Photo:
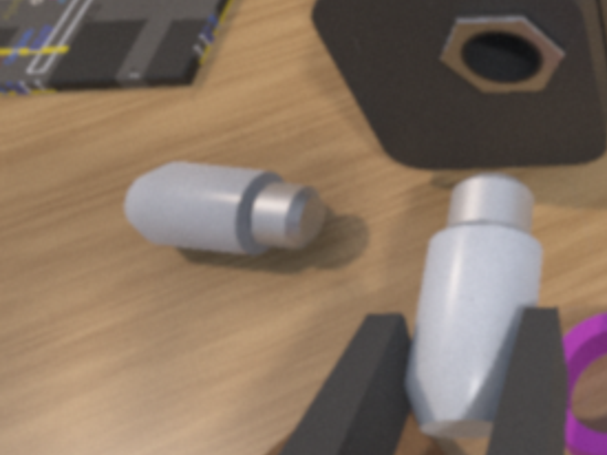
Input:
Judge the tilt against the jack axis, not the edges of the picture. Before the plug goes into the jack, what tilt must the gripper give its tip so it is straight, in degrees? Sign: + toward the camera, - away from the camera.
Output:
-3.9°
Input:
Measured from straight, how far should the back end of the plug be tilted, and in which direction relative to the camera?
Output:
3.9°, toward the camera
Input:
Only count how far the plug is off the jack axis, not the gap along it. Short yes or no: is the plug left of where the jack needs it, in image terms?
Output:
No
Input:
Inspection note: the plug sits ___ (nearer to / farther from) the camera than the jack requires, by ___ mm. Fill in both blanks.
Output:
Farther from, 1 mm
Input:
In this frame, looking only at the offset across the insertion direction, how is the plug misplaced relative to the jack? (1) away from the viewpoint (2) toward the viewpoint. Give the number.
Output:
1
